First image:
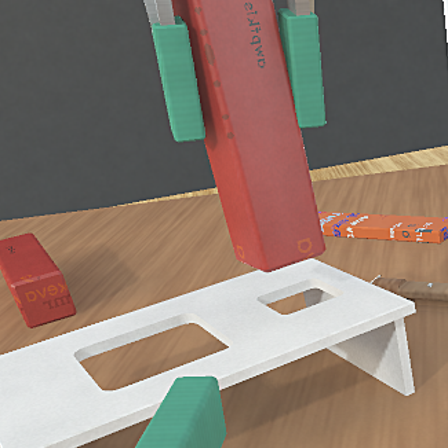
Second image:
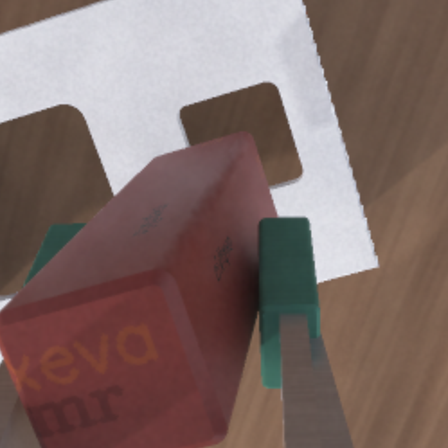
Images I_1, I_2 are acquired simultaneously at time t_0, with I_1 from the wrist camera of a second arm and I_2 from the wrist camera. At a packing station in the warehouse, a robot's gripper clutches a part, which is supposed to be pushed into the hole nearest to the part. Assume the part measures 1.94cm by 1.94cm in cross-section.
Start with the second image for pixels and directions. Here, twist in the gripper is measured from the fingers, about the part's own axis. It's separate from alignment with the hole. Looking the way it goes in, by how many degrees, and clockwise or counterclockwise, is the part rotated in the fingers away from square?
It's rotated 16° counterclockwise away from square.
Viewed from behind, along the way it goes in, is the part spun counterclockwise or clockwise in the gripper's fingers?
counterclockwise
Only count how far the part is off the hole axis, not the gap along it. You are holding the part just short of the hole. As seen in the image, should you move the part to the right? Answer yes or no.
Yes
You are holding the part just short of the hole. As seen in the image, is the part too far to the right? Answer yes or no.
No
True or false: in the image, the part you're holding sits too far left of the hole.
True
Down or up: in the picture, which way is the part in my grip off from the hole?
down
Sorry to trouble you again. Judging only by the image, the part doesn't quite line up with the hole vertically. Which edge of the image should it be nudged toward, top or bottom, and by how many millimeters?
Top, 5.9 mm
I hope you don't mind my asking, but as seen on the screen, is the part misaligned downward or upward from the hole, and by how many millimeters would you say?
Downward, 5.9 mm
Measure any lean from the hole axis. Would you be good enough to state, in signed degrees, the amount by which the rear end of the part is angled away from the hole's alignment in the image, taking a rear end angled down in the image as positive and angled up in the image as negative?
-2°
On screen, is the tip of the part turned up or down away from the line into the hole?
down
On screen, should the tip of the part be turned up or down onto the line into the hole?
up
